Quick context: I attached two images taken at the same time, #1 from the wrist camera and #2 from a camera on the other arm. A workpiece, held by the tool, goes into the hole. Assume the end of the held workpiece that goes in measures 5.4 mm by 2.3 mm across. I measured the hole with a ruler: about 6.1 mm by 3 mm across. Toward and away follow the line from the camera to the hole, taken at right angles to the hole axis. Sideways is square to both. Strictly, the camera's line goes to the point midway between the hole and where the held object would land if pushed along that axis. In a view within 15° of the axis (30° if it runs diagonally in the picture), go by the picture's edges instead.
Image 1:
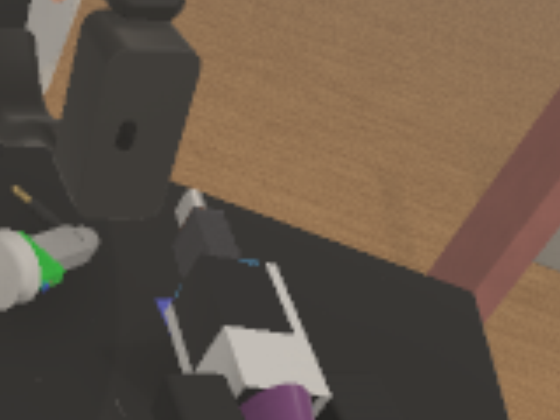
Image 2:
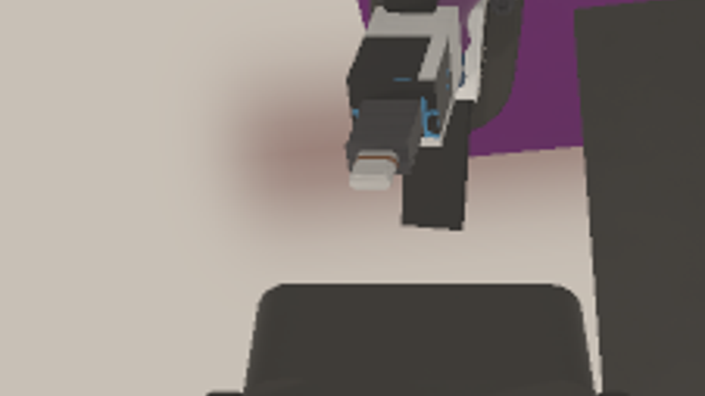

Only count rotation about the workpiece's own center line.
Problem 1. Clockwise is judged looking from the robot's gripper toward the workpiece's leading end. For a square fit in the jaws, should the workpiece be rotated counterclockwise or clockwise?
Counterclockwise
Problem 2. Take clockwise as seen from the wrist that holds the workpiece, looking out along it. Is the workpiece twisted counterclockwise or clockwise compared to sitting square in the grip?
Clockwise
